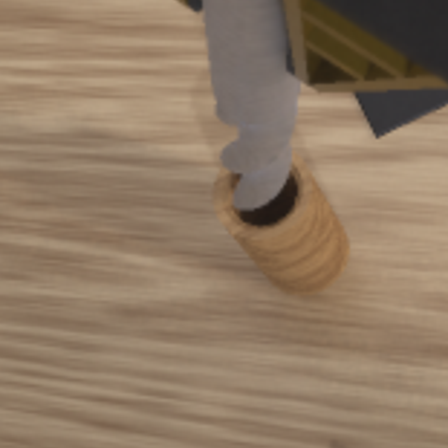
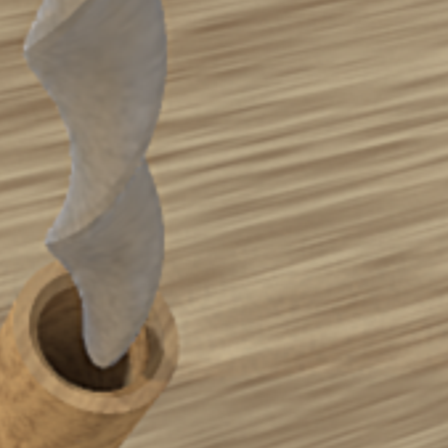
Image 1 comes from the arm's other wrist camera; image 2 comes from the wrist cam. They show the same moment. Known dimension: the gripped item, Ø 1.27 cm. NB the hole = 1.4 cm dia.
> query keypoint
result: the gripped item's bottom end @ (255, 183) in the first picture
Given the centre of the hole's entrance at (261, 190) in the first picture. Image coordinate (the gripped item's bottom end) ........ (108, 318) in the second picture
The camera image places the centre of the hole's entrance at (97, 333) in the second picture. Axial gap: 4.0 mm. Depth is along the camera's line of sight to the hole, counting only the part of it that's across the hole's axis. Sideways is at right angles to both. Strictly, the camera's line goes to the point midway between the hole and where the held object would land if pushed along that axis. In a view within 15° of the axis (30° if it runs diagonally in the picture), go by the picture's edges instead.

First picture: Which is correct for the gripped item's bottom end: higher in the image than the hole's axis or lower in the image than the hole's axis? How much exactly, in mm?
higher, 0.1 mm
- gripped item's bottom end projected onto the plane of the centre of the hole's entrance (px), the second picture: (98, 333)

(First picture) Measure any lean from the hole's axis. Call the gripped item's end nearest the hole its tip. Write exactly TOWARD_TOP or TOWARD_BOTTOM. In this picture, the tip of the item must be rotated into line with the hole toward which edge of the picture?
TOWARD_BOTTOM
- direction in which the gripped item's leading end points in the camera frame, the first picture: [-0.02, 0.27, 0.96]
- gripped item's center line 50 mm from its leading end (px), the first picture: (256, 116)
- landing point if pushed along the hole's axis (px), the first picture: (261, 190)
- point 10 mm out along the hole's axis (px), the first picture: (248, 171)

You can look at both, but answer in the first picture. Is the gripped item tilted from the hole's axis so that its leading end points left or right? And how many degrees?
left, 14.9°

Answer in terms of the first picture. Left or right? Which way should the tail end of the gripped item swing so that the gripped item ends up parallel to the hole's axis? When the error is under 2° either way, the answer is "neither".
left
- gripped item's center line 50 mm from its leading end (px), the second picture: (94, 45)
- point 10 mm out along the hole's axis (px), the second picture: (123, 293)

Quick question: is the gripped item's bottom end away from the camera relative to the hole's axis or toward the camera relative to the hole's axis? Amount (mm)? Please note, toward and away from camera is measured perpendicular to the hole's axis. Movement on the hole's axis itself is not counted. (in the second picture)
away, 0.1 mm
